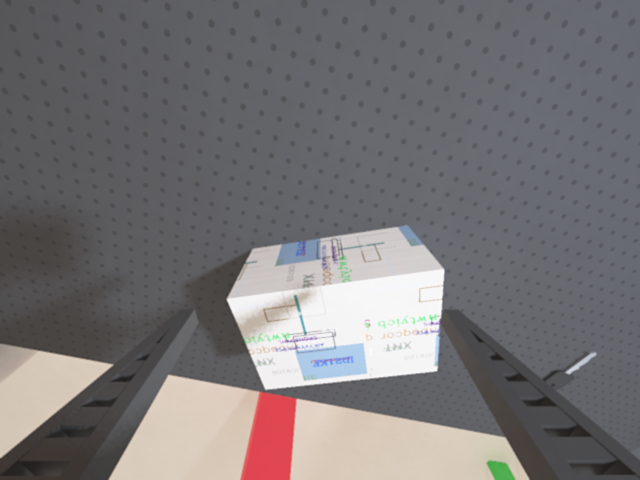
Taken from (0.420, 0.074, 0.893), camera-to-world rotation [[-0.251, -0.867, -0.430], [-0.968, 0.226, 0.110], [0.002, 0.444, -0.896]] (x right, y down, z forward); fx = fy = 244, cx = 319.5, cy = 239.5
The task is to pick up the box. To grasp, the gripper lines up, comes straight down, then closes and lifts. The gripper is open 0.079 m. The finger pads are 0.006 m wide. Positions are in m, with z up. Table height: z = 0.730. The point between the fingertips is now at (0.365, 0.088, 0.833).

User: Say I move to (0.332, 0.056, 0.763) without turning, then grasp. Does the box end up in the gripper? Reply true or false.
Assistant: false
